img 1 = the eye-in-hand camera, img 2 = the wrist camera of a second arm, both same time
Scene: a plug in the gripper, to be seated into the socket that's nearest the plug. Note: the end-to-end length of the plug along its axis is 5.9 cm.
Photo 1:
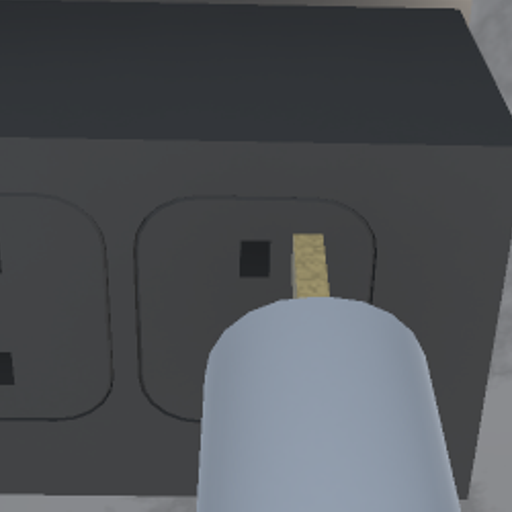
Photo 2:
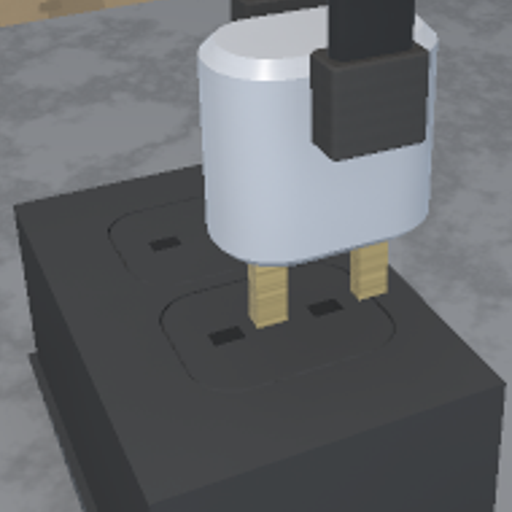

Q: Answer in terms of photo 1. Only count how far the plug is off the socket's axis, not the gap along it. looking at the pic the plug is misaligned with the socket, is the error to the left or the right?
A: to the right

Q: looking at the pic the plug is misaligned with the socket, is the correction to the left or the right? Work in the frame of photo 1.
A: to the left

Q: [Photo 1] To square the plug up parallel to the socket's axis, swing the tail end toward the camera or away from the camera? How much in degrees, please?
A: 0 deg

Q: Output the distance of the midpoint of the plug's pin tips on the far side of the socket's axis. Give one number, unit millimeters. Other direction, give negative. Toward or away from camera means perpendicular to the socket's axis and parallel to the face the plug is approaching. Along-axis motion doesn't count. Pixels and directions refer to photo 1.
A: -6

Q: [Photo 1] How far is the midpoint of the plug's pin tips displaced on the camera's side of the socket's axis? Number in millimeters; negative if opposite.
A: +6
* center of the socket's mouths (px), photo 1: [253, 317]
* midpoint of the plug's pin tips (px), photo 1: [303, 313]
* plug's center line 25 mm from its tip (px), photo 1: [314, 464]
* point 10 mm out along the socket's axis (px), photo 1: [253, 368]
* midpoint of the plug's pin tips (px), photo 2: [319, 306]
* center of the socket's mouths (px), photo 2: [276, 321]
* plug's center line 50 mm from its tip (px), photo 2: [319, 75]
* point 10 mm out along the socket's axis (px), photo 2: [275, 280]
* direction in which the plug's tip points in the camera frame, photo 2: [0.00, 0.89, 0.45]
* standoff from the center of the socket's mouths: 6 mm
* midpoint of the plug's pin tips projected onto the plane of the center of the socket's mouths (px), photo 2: [319, 331]
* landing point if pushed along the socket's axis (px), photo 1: [301, 284]
